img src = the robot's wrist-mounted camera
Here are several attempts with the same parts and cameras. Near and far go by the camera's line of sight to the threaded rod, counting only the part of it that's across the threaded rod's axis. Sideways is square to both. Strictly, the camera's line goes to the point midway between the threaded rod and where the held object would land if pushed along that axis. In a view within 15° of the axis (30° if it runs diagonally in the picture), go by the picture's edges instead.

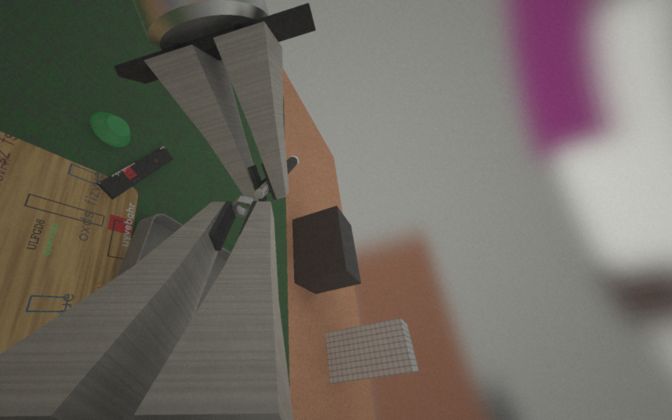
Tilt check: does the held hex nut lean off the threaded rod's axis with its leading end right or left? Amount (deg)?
Left, 1.0°
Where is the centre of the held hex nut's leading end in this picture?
[245, 203]
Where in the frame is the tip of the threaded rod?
[258, 194]
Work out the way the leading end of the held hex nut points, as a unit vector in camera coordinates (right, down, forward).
[-0.01, -0.61, 0.79]

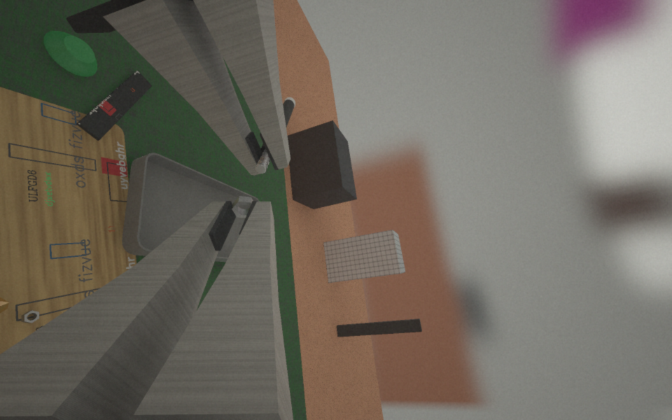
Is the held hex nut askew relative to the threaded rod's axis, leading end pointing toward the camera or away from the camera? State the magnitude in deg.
Away, 6.3°
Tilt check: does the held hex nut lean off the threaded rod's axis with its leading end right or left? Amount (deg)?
Left, 10.2°
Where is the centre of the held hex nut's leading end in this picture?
[244, 204]
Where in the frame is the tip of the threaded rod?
[260, 169]
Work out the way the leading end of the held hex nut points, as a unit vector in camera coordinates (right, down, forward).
[-0.22, -0.59, 0.78]

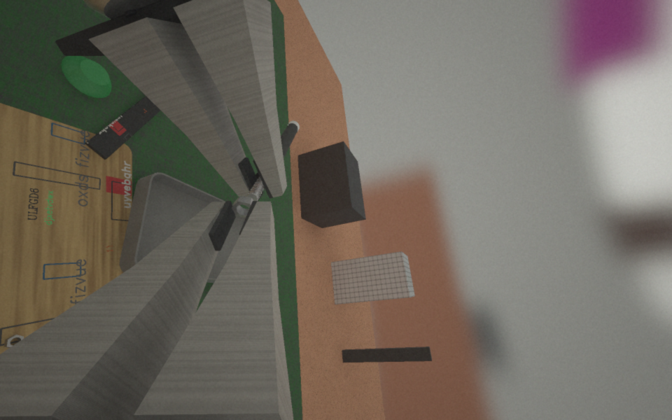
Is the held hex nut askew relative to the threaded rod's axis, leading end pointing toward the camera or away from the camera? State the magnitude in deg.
Toward, 2.0°
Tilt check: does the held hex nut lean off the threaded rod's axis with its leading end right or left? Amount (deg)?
Left, 4.4°
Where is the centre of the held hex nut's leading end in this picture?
[245, 203]
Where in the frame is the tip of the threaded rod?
[252, 198]
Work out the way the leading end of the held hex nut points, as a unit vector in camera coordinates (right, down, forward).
[-0.01, -0.61, 0.79]

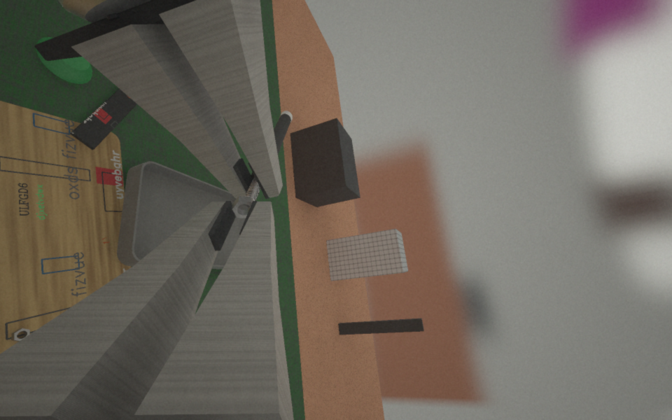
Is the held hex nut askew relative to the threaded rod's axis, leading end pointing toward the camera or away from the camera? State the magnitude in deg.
Away, 13.2°
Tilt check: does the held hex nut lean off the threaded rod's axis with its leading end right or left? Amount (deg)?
Left, 14.0°
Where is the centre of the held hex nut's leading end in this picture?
[243, 204]
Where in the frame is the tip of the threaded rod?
[249, 200]
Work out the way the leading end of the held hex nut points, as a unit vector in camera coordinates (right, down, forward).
[-0.31, -0.54, 0.78]

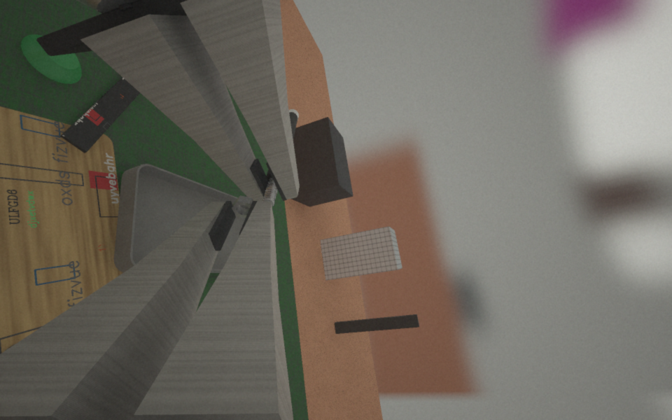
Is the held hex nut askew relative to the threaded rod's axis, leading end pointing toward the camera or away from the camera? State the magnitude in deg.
0.0°
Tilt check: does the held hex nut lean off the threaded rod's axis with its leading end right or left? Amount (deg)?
0.0°
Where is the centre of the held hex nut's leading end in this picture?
[245, 203]
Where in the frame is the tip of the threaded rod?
[268, 203]
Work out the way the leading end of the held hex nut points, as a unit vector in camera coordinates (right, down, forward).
[-0.03, -0.63, 0.78]

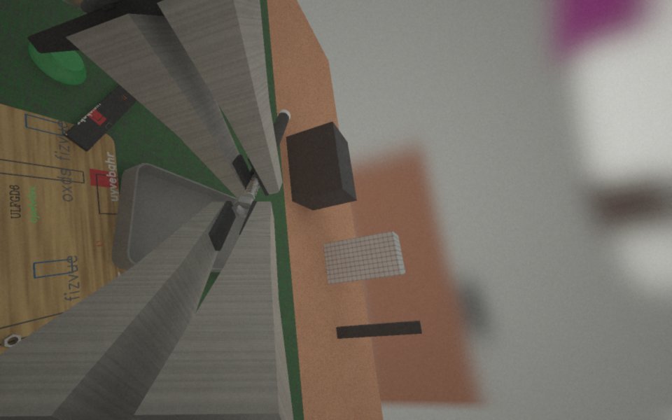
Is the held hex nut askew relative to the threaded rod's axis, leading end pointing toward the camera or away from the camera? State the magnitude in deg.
0.0°
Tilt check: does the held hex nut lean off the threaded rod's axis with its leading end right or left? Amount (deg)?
0.0°
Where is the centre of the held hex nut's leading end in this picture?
[245, 203]
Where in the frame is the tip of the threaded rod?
[248, 197]
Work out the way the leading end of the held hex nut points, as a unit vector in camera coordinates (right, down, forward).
[-0.01, -0.61, 0.79]

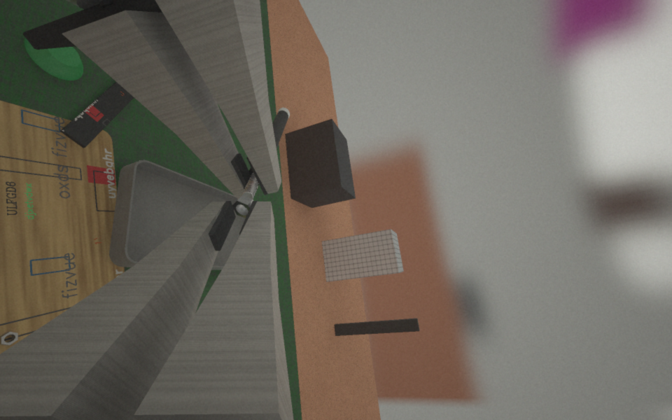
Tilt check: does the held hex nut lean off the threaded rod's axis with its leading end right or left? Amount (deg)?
Right, 14.2°
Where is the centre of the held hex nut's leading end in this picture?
[247, 204]
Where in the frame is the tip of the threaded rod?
[247, 196]
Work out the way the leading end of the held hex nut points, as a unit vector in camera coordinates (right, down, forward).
[0.27, -0.59, 0.76]

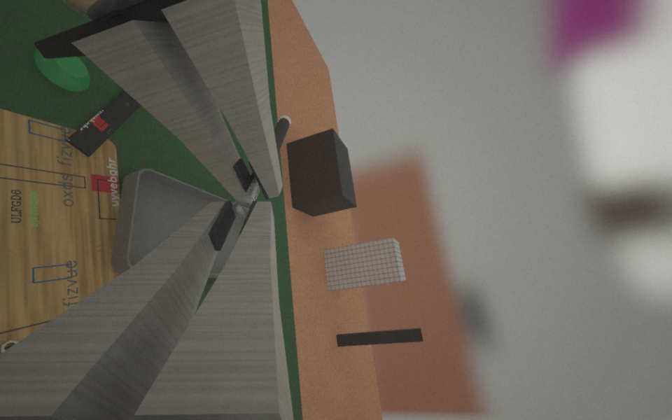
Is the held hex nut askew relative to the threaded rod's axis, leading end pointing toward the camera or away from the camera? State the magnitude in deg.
Away, 1.7°
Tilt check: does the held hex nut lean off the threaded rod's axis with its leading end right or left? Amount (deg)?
Right, 1.0°
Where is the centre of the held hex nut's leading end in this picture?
[245, 204]
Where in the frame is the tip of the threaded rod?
[249, 200]
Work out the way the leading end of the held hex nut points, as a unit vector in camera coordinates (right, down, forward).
[-0.01, -0.57, 0.82]
